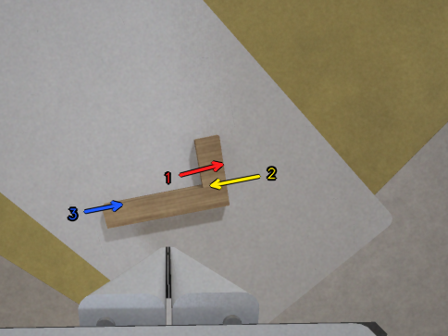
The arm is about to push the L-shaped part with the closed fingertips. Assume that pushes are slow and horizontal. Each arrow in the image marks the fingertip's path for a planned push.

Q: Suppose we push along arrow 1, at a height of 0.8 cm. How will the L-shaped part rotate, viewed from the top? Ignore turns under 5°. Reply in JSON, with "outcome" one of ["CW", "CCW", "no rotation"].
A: {"outcome": "CW"}
